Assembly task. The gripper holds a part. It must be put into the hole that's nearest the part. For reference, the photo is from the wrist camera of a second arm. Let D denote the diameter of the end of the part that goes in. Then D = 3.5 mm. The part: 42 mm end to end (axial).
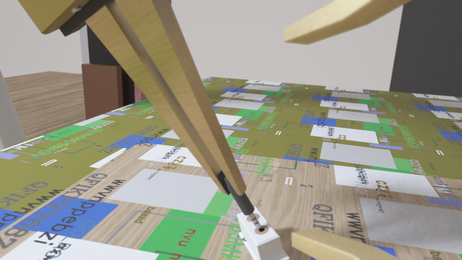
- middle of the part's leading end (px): [258, 227]
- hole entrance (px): [261, 229]
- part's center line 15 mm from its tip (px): [248, 210]
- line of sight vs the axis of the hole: 52°
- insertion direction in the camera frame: [0.24, 0.90, 0.36]
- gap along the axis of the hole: 1.5 mm
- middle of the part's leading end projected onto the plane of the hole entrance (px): [259, 229]
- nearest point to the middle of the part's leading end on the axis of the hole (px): [261, 227]

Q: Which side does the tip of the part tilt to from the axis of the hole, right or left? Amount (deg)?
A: 14° right

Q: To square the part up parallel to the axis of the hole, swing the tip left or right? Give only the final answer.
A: left

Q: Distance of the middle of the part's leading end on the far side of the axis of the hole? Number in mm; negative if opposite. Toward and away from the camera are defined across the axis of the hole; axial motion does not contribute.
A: +1.2
